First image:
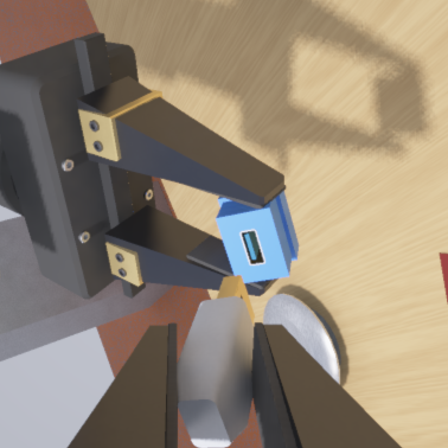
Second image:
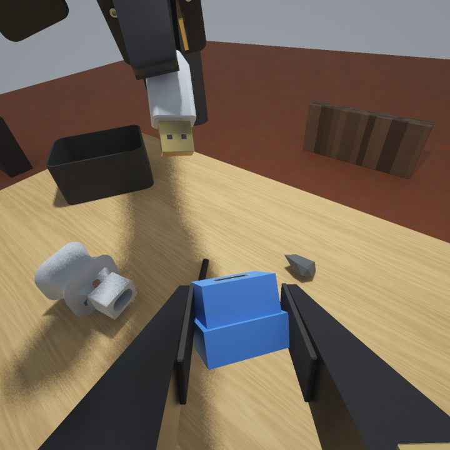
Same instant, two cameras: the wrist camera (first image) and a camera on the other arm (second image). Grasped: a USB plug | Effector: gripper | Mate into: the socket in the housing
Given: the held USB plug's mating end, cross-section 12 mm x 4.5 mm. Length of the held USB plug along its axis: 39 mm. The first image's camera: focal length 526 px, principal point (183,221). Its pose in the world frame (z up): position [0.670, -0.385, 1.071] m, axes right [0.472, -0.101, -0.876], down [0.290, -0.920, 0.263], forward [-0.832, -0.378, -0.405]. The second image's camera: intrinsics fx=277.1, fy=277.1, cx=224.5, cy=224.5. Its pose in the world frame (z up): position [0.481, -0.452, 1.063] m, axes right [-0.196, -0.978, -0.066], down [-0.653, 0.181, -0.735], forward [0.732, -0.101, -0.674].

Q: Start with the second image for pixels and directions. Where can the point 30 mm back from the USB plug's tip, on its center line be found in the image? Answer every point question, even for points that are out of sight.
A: (168,78)

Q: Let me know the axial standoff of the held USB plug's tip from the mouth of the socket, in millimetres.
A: 48 mm

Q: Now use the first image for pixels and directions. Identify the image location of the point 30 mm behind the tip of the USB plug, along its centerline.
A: (214,386)

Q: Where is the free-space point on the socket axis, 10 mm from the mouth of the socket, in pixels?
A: (248,263)

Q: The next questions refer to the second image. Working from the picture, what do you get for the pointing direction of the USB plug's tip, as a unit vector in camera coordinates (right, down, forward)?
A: [0.14, 0.99, -0.08]

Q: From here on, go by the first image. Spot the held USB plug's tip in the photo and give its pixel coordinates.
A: (239,296)

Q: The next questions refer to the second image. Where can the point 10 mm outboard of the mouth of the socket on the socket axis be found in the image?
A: (227,249)

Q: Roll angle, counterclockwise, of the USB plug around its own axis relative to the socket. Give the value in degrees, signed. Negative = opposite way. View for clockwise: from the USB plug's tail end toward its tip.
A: 0

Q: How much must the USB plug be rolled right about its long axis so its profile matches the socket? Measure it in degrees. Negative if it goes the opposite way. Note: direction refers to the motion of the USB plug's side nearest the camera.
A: 0

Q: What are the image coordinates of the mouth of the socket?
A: (231,277)

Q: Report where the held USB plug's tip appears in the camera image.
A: (178,154)

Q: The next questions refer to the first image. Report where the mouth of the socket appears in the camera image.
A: (252,247)

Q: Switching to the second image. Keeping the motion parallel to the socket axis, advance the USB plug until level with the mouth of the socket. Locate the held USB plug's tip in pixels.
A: (194,282)

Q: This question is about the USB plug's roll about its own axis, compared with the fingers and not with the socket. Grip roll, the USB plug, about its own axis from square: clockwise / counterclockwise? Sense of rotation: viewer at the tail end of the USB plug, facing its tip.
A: Counterclockwise

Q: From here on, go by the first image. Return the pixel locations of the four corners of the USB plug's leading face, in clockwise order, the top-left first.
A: (223,276), (241,274), (255,316), (237,318)

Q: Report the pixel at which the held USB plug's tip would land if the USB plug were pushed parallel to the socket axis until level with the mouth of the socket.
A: (263,211)

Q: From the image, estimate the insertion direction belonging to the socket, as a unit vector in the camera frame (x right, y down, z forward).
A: [0.25, -0.44, 0.86]

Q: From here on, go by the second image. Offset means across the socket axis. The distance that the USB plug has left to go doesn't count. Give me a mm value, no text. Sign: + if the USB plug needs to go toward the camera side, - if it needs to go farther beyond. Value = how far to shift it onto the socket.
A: 4

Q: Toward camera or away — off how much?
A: 4 mm away from the camera.

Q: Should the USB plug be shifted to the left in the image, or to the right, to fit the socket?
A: It should be shifted to the right.

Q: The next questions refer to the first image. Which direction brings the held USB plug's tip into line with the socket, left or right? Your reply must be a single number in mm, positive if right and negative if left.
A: 0
